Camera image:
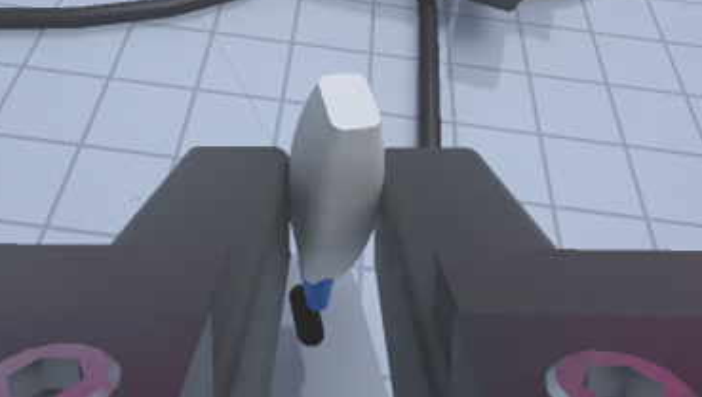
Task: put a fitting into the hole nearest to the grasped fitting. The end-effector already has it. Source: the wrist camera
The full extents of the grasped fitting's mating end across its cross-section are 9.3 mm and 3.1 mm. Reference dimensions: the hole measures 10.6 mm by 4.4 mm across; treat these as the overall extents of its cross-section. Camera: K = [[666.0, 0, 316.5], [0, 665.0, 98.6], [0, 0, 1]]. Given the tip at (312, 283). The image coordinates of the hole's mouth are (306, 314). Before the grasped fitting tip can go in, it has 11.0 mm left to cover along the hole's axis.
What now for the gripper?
It's lined up and straight, so slide it straight in.

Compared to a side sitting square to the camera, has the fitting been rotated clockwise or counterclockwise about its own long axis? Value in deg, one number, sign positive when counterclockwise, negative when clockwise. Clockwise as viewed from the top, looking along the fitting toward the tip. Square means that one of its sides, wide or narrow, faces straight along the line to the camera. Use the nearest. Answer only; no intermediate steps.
+23

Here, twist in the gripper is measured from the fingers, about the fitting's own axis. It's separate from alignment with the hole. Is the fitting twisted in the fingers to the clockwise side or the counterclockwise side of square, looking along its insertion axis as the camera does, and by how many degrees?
the counterclockwise side, 14 degrees

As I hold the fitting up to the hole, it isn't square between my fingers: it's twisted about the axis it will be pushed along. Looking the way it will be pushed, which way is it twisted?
Counterclockwise

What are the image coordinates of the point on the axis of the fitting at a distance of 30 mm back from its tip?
(337, 157)

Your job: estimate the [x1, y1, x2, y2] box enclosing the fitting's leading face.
[298, 256, 327, 311]

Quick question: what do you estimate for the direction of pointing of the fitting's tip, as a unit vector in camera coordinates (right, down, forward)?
[-0.10, 0.68, 0.73]

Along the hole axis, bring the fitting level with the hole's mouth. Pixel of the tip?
(306, 315)
